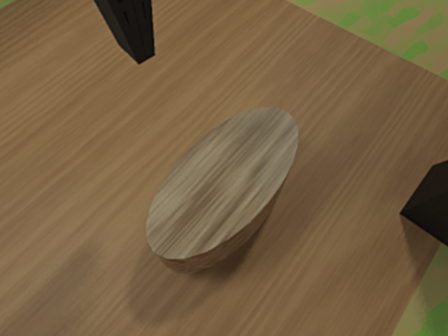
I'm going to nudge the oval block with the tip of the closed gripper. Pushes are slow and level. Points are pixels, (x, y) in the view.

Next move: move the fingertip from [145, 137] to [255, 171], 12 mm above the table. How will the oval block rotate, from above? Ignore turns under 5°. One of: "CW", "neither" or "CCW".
CW
